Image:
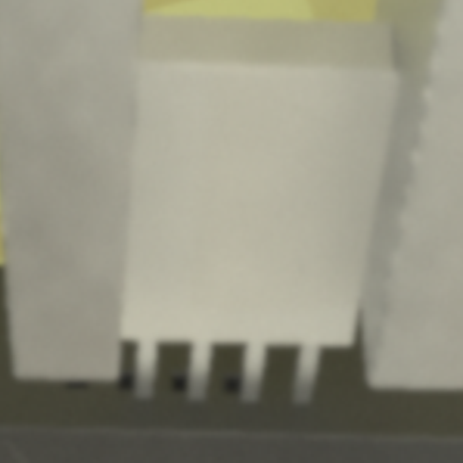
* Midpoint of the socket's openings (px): (156,380)
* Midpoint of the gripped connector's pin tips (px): (222,393)
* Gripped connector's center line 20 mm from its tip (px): (248,177)
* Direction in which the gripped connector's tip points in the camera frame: [-0.07, 0.61, 0.79]
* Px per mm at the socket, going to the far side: 11.4
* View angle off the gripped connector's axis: 40°
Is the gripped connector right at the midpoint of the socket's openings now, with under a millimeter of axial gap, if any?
Yes
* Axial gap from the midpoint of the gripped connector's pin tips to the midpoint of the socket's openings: 0.1 mm
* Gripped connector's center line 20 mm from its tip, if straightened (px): (248,177)
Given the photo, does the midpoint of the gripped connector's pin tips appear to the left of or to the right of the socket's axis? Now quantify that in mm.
4.5 mm right
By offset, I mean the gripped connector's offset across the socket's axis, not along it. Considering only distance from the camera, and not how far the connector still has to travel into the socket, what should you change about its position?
Move it farther from the camera
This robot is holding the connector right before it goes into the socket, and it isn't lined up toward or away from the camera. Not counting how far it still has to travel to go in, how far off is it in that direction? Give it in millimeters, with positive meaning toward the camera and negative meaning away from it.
+0.7 mm
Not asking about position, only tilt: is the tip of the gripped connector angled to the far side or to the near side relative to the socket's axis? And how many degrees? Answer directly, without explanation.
0°
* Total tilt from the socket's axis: 0°
